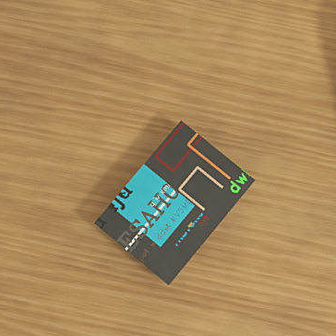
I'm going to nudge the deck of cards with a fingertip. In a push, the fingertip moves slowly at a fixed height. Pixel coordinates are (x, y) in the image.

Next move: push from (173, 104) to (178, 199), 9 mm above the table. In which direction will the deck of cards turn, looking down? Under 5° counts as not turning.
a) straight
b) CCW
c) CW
c
